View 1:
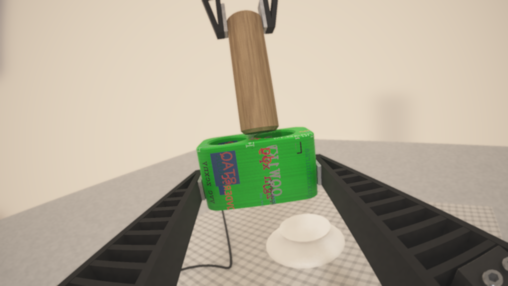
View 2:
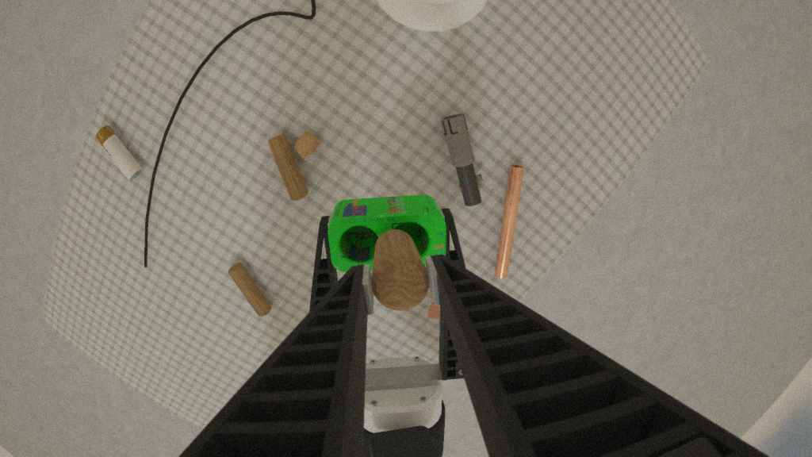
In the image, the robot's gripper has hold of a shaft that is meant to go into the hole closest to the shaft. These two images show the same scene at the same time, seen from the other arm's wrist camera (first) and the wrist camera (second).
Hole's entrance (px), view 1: (274, 133)
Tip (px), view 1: (260, 132)
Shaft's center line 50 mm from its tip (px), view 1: (247, 44)
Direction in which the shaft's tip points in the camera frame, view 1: [0.14, 0.99, -0.03]
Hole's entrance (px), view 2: (409, 242)
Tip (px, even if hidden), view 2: (394, 248)
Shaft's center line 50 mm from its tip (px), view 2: (398, 271)
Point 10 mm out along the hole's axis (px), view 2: (411, 250)
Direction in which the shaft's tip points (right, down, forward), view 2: [-0.06, -0.13, 0.99]
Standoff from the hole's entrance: 2.1 mm
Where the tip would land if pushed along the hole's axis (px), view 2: (394, 246)
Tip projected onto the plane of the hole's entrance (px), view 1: (260, 136)
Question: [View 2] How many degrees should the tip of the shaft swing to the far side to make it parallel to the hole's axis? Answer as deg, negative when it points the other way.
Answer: -13
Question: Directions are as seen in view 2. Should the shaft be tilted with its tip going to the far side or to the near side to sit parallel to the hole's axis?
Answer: Near side
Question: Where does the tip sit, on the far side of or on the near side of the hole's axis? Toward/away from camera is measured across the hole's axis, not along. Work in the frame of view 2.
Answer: Far side
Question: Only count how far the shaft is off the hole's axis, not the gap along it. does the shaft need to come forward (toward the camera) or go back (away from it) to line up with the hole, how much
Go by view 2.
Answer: forward, 1.2 mm
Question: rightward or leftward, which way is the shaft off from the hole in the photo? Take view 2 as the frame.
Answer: leftward
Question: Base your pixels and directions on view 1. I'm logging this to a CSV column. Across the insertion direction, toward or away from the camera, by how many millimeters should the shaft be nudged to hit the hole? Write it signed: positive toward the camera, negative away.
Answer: -2.5
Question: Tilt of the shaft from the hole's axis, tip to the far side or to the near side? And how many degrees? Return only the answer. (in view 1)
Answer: Near side, 13°
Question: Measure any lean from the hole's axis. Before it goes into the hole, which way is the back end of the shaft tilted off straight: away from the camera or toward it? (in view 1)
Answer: The back end is tilted 13° away from the camera.
